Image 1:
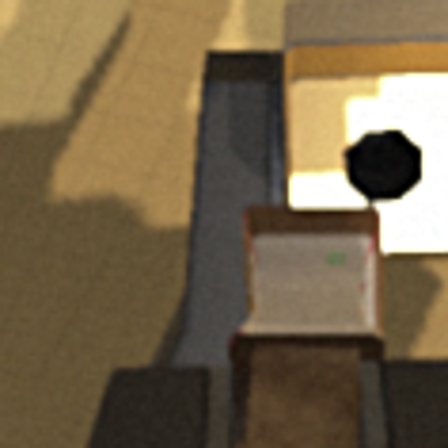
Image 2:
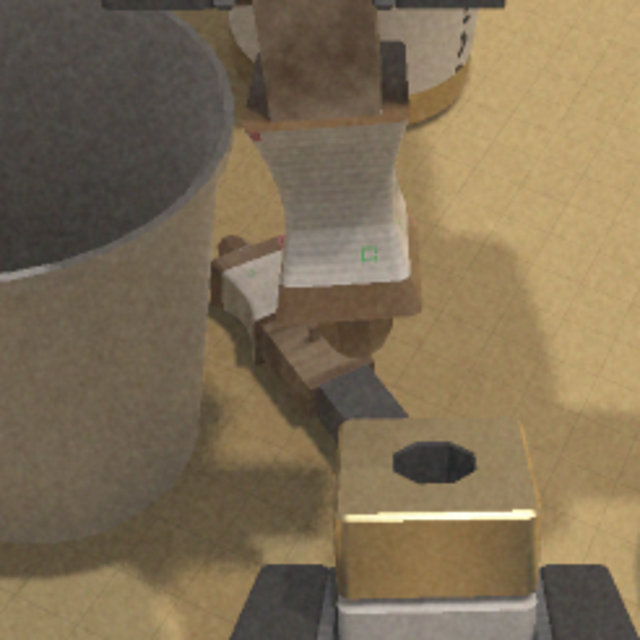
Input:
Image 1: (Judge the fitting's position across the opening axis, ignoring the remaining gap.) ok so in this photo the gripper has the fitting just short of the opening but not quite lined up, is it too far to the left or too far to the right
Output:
too far to the left
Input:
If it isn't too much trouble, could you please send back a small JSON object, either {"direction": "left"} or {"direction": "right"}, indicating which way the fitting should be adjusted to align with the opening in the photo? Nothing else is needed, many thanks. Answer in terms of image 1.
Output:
{"direction": "right"}
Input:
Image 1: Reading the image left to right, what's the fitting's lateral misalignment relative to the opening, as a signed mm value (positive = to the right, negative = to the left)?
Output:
-6.1 mm
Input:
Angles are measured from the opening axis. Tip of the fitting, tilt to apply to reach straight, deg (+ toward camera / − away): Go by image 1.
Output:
-11.2°
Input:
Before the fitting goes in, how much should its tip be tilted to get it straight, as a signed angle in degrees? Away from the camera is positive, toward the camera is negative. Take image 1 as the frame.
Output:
+11.2°
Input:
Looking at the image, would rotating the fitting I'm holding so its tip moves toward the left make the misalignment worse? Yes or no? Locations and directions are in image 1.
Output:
No
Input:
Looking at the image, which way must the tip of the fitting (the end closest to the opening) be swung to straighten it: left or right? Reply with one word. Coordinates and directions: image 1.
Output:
left
